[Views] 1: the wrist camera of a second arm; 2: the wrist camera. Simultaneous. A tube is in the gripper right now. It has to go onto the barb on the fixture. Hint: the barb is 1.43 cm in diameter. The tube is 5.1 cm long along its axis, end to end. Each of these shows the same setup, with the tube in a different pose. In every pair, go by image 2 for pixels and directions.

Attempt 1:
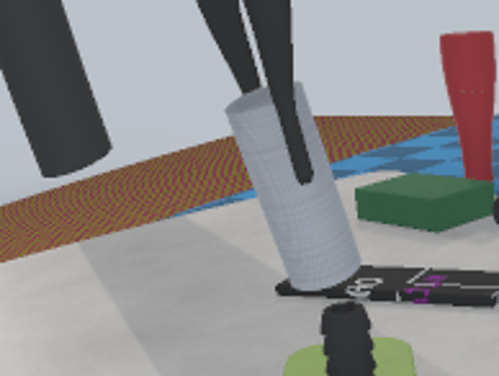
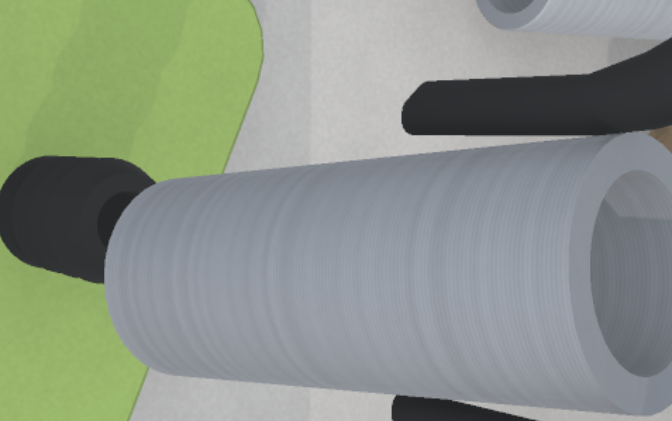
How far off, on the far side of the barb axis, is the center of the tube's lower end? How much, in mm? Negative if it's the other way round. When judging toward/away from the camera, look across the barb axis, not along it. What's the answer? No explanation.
+3

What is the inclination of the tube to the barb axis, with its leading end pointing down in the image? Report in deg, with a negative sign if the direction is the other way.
+7.9
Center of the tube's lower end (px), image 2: (182, 276)
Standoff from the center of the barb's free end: 10 mm

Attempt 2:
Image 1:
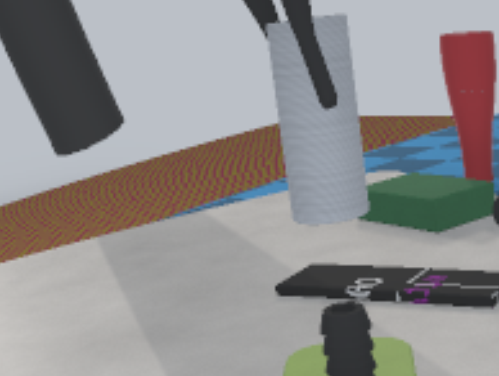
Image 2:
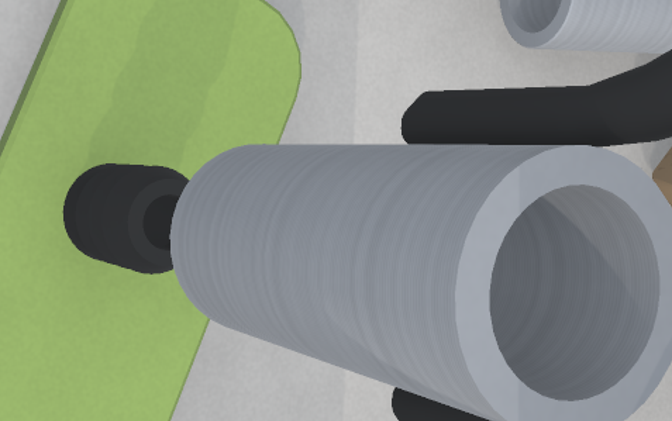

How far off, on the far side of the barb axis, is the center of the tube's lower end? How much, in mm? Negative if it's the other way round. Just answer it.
0

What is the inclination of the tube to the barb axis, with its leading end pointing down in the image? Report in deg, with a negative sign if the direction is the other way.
0.0
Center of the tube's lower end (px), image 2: (256, 237)
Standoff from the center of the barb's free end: 26 mm

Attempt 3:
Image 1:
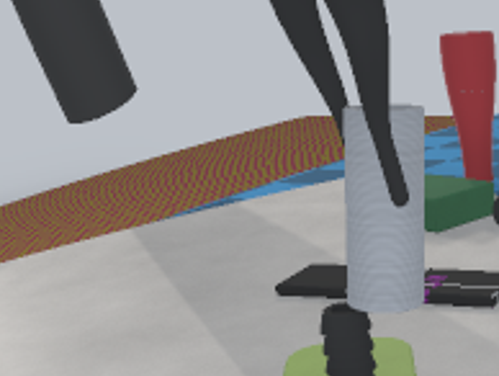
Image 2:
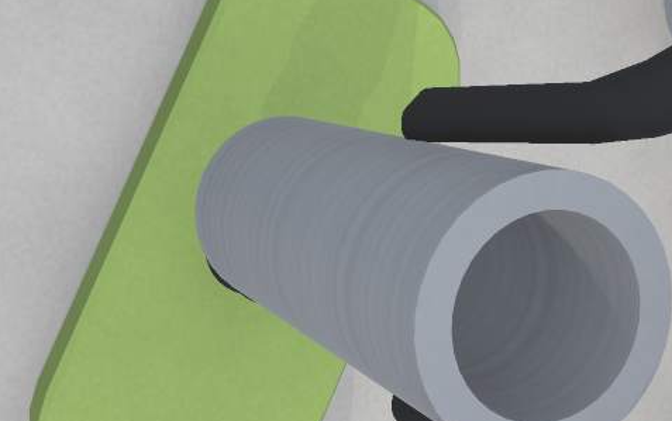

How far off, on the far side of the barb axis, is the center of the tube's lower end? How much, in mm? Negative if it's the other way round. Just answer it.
-11
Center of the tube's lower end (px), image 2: (283, 208)
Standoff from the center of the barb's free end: 2 mm

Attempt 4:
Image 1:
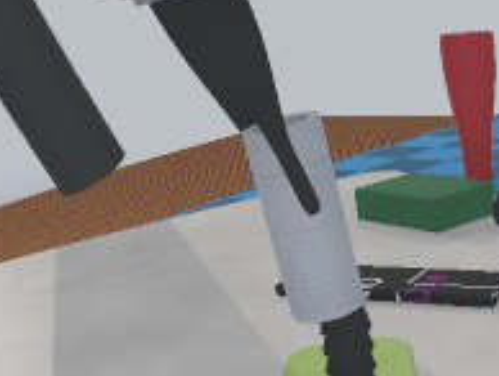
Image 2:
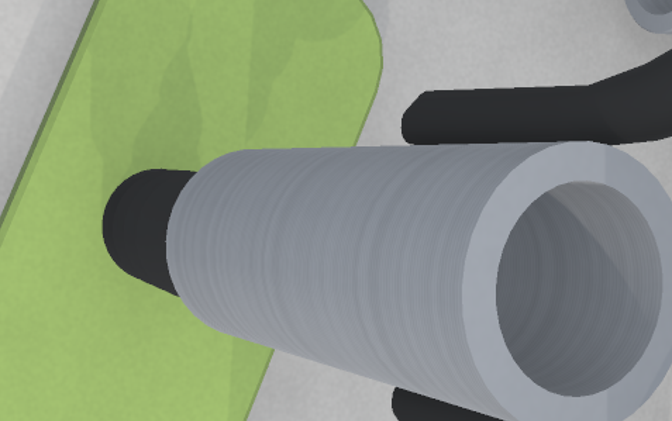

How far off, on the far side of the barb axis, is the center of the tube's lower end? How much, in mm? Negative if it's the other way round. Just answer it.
+4

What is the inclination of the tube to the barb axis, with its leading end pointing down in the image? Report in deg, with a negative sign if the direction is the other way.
+2.4
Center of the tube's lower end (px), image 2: (252, 242)
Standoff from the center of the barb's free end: 1 mm

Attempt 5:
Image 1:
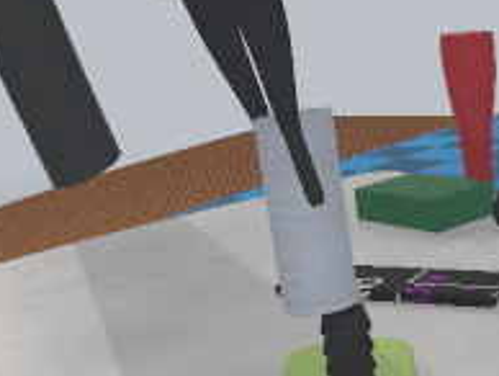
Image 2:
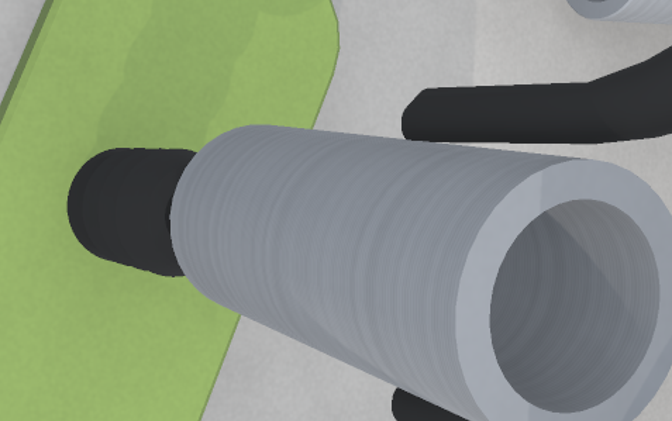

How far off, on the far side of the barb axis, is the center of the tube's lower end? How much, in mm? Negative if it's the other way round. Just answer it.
+6

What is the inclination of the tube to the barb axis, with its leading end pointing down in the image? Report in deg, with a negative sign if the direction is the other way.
-3.4
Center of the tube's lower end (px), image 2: (256, 217)
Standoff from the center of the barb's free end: 2 mm
